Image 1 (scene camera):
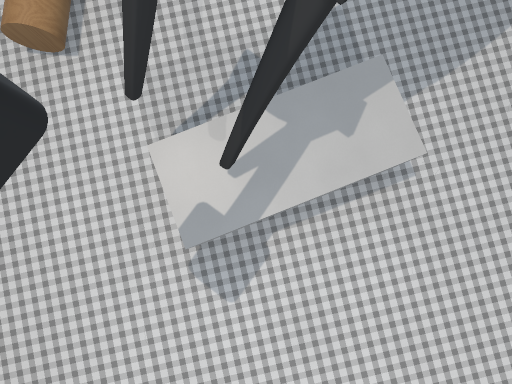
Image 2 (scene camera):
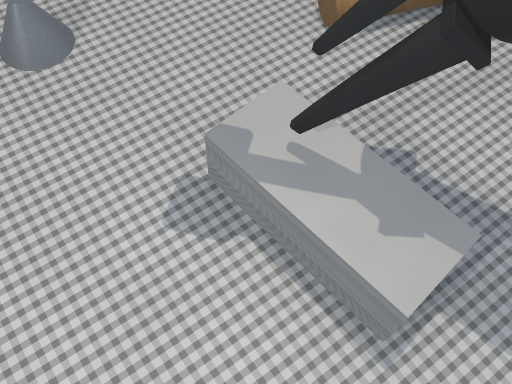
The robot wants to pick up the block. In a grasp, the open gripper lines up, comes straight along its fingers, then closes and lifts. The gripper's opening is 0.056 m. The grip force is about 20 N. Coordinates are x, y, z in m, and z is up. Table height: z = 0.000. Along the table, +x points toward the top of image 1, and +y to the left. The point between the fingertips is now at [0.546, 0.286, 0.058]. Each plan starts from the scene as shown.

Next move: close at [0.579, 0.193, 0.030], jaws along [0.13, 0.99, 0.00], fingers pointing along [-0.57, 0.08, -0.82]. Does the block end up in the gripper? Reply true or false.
false

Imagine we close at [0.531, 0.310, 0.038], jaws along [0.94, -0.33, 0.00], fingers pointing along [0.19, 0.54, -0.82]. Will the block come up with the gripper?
No.

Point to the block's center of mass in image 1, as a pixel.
[283, 157]

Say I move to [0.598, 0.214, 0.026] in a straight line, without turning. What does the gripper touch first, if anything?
The block

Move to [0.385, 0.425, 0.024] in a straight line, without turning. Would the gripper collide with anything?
Yes
